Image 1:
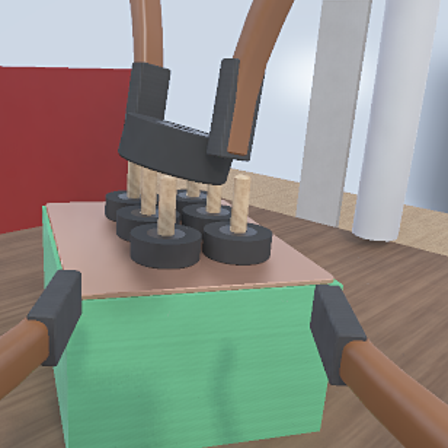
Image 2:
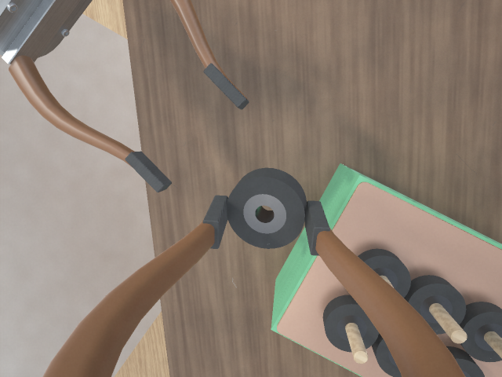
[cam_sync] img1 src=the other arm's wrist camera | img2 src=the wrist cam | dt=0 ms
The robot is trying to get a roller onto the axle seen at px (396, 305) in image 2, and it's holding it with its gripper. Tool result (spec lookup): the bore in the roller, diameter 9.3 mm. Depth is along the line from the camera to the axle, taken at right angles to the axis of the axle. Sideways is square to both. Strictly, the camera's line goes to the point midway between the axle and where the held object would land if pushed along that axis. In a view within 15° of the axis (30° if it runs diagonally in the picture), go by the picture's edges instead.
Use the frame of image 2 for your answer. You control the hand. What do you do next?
Tilt the roller's back end 10° right and 9° toward the camera, pivoting on its leading end. Shift the roller 44.5 mm right and 89.7 mm away from the camera. Then guide it straight on.
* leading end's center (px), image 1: (171, 168)
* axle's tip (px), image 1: (168, 176)
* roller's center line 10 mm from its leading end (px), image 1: (179, 139)
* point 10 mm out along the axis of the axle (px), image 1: (169, 157)
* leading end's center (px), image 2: (269, 202)
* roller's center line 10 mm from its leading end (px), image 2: (266, 210)
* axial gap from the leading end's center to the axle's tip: 23.1 mm
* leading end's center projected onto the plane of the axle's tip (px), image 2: (271, 193)
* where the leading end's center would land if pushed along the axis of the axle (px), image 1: (168, 233)

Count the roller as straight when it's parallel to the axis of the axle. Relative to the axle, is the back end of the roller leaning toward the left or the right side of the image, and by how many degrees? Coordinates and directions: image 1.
Toward the right side, 13 degrees

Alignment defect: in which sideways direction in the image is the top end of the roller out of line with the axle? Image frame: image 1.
Right
